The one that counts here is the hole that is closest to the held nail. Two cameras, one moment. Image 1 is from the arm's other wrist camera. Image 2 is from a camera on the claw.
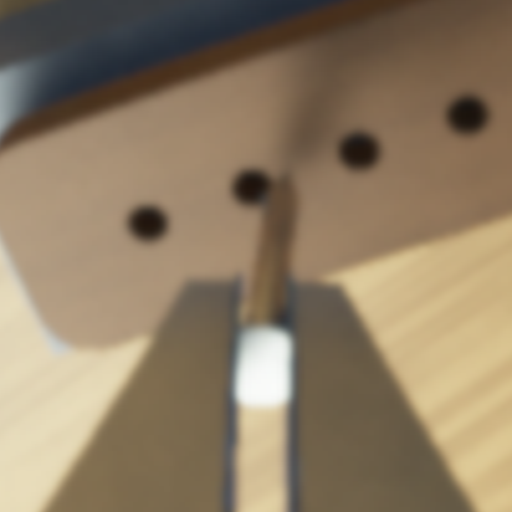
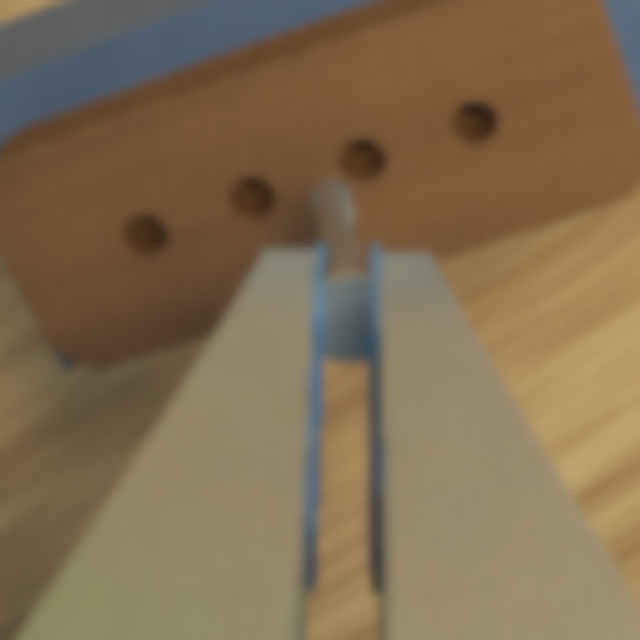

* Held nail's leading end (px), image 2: (327,177)
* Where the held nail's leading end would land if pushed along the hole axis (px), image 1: (286,171)
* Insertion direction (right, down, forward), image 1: [0.01, -0.51, 0.86]
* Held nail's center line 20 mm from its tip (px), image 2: (340,257)
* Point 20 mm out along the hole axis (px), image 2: (362,258)

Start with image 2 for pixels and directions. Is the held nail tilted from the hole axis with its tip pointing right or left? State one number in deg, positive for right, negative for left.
-4.2

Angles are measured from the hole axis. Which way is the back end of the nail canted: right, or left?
It's canted right.
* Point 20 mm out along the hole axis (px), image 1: (249,280)
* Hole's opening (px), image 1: (252,187)
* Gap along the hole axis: 0.2 mm
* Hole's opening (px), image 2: (362,160)

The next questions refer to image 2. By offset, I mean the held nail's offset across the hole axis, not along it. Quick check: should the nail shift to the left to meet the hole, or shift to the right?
It should shift to the right.

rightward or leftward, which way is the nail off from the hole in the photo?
leftward

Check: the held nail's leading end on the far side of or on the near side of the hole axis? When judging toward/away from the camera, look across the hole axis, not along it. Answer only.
Far side

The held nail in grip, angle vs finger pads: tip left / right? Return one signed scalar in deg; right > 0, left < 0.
-4.2
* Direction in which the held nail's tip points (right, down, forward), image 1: [0.08, -0.59, 0.80]
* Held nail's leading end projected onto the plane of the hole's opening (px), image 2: (327,177)
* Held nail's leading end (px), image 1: (286,172)

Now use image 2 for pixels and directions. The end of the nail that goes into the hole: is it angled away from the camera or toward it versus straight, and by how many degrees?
Away from the camera, 5.6°

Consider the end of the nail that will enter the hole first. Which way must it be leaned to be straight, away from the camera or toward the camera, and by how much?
Toward the camera, 5.6°

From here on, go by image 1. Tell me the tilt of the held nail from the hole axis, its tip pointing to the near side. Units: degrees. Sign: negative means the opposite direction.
+5.6

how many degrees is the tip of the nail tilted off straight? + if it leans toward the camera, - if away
+5.6°
